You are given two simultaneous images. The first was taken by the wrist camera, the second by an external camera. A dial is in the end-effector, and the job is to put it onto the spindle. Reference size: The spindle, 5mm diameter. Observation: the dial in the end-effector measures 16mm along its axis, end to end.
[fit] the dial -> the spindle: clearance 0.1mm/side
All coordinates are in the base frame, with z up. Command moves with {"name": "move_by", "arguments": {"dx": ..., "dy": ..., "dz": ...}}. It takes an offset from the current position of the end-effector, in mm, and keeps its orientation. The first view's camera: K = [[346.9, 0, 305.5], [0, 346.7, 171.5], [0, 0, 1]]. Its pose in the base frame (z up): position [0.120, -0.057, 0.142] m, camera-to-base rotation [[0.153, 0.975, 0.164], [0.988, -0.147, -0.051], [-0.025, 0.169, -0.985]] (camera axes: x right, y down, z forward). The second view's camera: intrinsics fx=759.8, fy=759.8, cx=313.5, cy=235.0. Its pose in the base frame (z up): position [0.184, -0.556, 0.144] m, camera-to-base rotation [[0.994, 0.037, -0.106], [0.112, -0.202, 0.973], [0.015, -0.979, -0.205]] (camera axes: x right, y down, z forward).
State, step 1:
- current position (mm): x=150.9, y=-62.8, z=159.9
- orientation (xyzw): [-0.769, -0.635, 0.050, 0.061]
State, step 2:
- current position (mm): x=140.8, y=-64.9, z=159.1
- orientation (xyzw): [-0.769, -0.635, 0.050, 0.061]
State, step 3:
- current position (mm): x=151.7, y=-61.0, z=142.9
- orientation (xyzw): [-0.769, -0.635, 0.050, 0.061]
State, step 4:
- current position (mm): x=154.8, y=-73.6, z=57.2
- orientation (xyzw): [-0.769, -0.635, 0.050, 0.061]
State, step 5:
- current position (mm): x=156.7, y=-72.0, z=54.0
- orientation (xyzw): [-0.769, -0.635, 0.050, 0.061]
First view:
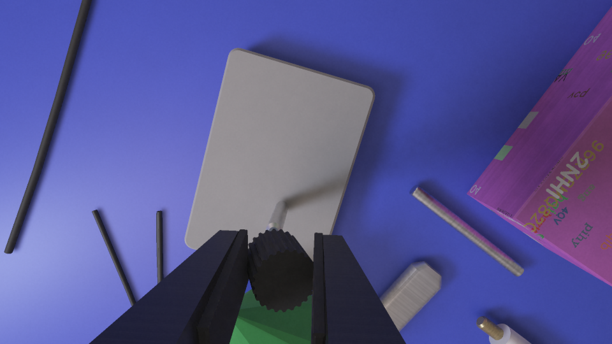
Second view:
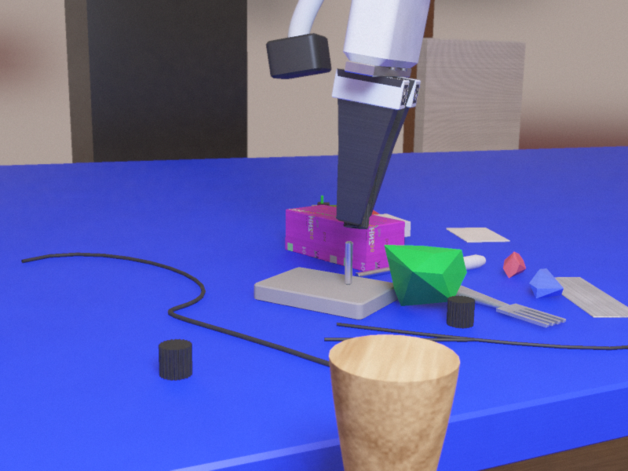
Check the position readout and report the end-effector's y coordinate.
-72.0 mm
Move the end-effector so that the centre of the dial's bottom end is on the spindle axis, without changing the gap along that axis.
{"name": "move_by", "arguments": {"dx": -4.1, "dy": -0.3, "dz": 0.0}}
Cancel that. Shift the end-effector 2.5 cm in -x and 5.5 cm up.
{"name": "move_by", "arguments": {"dx": -25.0, "dy": 0.0, "dz": 55.0}}
